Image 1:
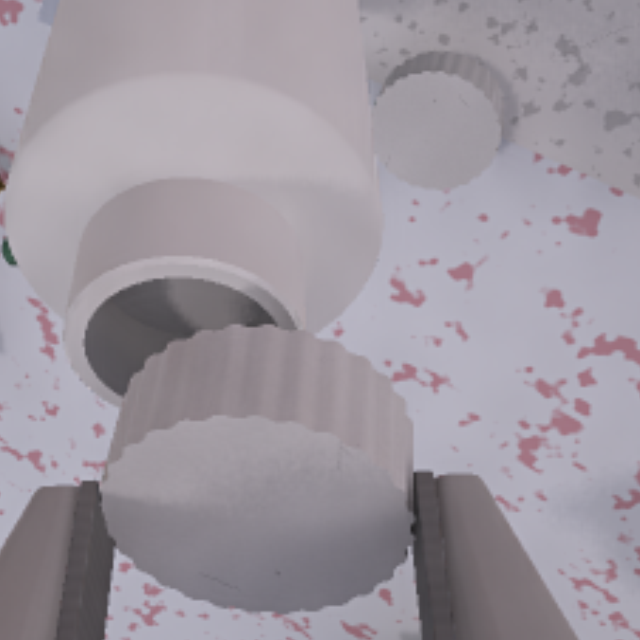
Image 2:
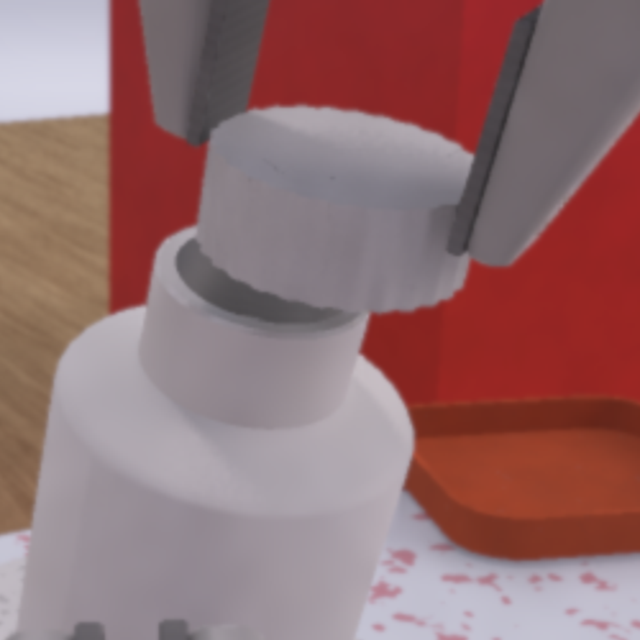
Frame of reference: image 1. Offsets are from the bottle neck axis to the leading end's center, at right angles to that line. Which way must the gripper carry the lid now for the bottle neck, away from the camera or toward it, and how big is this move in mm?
Toward the camera, 3.2 mm.
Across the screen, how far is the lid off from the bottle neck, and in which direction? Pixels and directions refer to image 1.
10.7 mm to the right
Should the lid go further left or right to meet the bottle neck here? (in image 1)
left
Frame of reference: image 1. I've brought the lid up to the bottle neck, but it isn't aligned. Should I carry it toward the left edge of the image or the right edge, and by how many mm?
The left edge, 10.7 mm
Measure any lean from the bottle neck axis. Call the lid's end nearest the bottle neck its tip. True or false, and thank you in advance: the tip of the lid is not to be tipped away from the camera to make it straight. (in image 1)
True
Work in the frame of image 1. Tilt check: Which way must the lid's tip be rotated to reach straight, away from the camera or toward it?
The tip must be rotated 2.9° toward the camera.
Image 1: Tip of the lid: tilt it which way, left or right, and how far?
5.3° to the left
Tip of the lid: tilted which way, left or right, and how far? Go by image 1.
5.3° to the right
